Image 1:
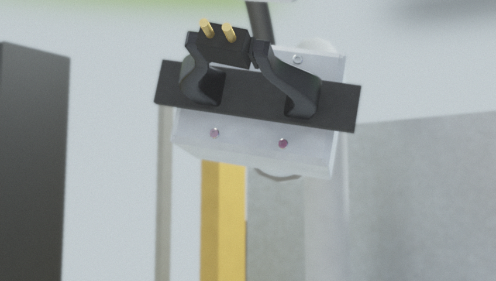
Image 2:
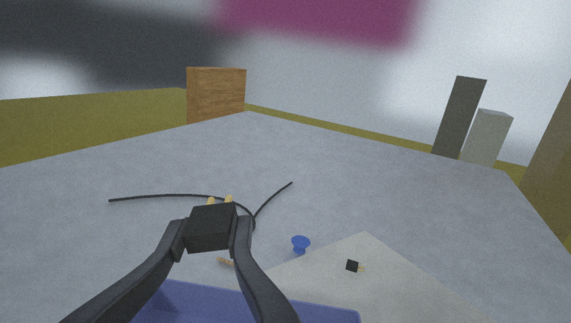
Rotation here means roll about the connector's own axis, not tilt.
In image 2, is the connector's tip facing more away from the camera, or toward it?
Away
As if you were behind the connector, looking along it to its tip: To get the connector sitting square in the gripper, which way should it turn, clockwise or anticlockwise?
Clockwise
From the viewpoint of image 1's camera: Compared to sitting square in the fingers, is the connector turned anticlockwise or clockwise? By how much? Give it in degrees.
Clockwise, 4°
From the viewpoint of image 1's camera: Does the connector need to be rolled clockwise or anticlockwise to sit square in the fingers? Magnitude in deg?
Anticlockwise, 4°
